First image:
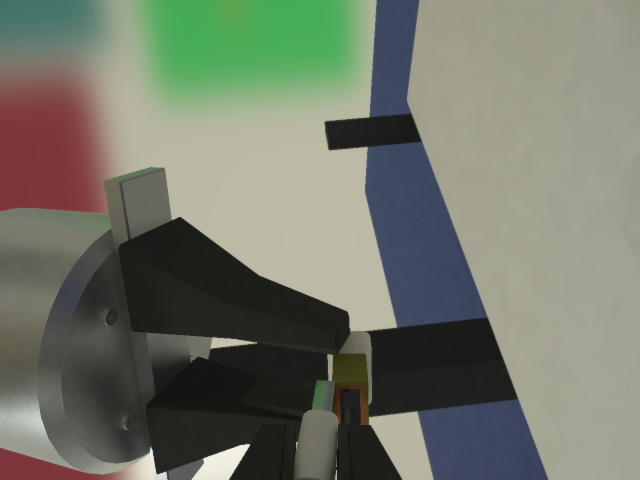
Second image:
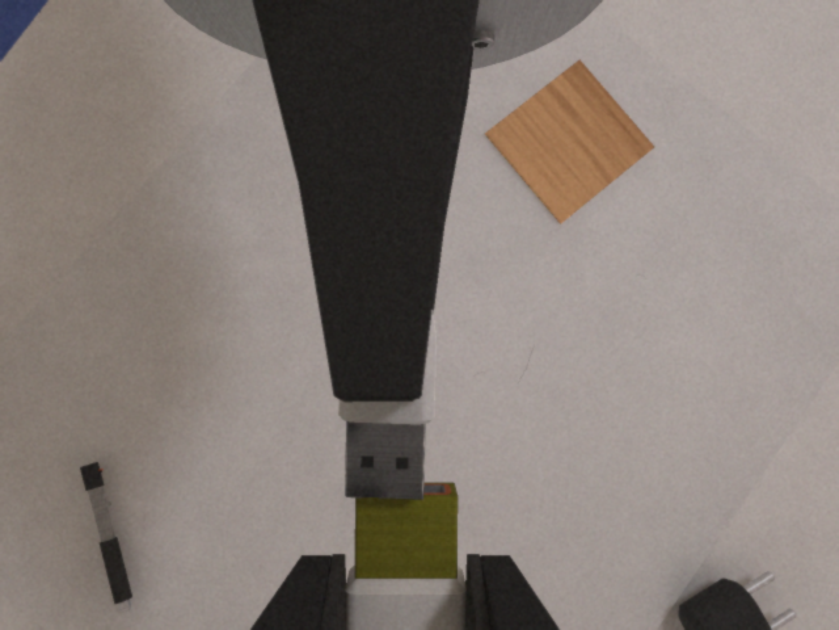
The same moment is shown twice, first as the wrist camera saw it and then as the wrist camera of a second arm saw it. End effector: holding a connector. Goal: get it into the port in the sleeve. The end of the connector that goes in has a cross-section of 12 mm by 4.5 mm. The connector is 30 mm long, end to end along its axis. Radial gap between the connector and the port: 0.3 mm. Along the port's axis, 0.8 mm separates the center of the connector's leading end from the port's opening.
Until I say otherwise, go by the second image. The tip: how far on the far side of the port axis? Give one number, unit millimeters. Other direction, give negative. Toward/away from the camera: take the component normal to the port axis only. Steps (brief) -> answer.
The second image: tip at [385, 494], port at [406, 489]
The first image: tip at [325, 401], port at [350, 410]
Let g be the gap along the axis, d the offset away from the second image's camera, and s the offset to the right in the second image
s ≈ -3.4 mm
In the second image it looks -0.8 mm out along the axis: 0.97 g + 0.26 d = -0.8
In the first image it looks -6.0 mm across the axis (right is positive): 1.0 d + 0.01 s = -6.0
Solving: g = 0.8 mm, d = -6.0 mm
Answer: -6.0
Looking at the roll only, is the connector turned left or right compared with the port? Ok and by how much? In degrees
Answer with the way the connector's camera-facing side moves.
Left, 3°
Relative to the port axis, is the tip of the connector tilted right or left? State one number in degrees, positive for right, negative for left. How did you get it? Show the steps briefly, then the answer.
Tip at [385, 494]
10 mm back along its center line: [386, 430]
If it were straight, that would be at [385, 430]
The difference has a component of 1.1 px right
At about 6.49 px/mm, that's 1.1 / 6.49 = 0.2 mm
Its rear end leans asin(0.2 / 10) = 1° that way, so its tip points left
Answer: -1
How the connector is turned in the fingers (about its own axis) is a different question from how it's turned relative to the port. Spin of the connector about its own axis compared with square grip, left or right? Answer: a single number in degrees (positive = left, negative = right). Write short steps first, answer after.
Across its tip, its midline runs from [346, 493] to [423, 496]
Square in the fingers, that would run from [346, 493] to [423, 496]
So it's rolled about 0°
Answer: 0
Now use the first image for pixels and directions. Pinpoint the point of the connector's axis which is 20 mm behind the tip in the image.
[316, 463]
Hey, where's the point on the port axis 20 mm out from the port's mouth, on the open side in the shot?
[351, 472]
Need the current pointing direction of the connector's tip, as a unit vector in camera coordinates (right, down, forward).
[0.10, -0.34, 0.94]
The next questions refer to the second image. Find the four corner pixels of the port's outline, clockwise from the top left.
[369, 484], [444, 485], [445, 493], [367, 493]
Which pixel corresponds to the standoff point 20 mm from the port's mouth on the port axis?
[407, 366]
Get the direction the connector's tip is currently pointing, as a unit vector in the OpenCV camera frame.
[-0.03, 1.00, 0.07]
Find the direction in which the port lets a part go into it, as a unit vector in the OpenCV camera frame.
[-0.01, 1.00, 0.01]
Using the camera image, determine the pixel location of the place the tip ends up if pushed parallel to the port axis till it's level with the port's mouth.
[384, 499]
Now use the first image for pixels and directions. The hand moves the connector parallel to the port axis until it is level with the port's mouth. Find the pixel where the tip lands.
[325, 399]
